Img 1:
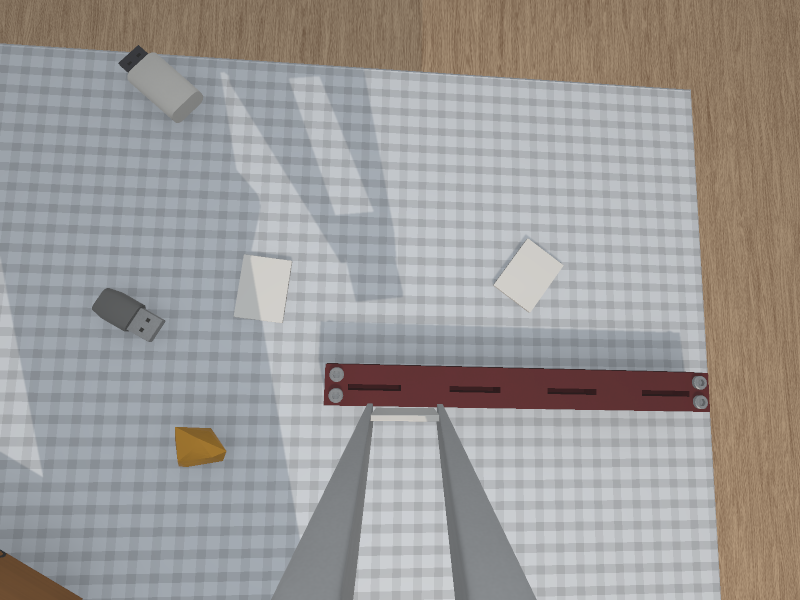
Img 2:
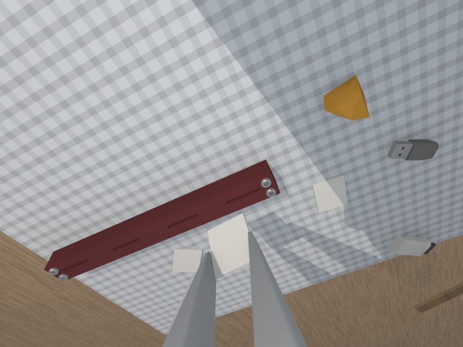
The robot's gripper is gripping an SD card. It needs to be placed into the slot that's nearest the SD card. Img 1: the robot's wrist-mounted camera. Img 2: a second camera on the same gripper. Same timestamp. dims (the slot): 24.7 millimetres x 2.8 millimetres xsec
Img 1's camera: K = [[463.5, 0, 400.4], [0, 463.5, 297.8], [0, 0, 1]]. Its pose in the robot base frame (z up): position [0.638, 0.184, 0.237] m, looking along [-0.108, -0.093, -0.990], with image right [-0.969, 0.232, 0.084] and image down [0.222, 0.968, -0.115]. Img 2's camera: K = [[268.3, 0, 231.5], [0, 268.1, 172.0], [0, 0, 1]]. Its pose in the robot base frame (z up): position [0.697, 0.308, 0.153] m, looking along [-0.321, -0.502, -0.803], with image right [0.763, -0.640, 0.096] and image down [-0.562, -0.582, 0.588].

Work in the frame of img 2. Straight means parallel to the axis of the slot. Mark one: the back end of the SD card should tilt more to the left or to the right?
left
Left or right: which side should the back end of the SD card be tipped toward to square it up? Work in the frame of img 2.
Left
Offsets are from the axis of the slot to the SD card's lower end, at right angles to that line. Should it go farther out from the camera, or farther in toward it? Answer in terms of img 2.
Farther out from the camera, 3.1 mm.
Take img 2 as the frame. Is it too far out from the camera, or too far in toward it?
Too far in toward the camera, 3.1 mm.
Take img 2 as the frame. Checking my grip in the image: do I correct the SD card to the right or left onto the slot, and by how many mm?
Right, 13.8 mm
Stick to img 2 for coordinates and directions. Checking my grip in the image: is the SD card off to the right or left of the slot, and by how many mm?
Left, 13.8 mm
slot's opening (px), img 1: (374, 387)
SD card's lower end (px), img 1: (404, 410)
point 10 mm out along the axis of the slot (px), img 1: (375, 389)
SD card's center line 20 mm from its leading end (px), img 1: (404, 414)
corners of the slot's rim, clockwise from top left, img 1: (348, 383), (400, 385), (400, 391), (347, 390)
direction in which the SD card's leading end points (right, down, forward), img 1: [0.01, 0.16, 0.99]
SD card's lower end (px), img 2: (225, 222)
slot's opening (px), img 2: (243, 196)
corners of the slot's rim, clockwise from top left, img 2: (226, 201), (259, 187), (261, 190), (228, 204)
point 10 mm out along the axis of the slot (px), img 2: (245, 206)
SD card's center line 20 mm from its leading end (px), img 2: (232, 249)
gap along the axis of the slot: 24.6 mm
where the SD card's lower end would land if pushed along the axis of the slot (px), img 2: (222, 195)
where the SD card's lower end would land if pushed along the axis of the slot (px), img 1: (400, 403)
